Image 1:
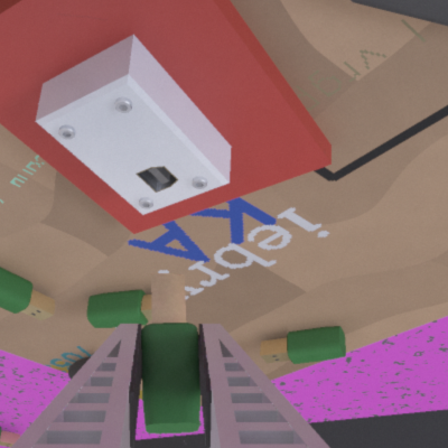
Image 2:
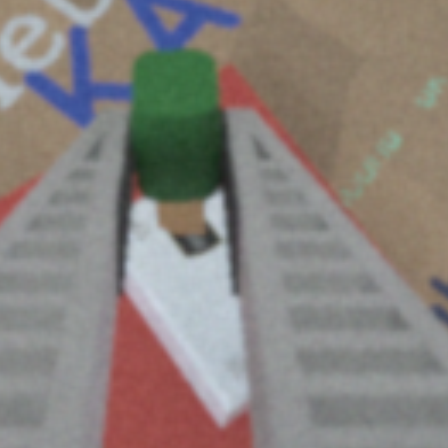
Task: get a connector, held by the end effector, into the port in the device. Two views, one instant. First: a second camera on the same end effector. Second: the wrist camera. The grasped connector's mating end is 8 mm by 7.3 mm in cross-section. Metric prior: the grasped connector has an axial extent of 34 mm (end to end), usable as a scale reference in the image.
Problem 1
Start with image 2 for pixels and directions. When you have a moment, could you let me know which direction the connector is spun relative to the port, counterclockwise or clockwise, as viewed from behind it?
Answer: Clockwise
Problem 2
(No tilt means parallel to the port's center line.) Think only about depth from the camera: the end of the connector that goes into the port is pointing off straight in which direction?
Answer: Toward the camera
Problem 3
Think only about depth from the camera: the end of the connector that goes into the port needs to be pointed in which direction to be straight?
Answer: Away from the camera
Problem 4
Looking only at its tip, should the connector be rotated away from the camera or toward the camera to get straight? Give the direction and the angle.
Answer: Away from the camera, 6.6°
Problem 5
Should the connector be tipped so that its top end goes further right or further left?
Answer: right
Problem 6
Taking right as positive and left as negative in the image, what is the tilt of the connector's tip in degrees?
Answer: 7.2°
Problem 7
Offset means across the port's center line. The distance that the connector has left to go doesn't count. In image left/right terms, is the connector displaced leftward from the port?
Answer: Yes
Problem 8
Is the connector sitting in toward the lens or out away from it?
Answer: in
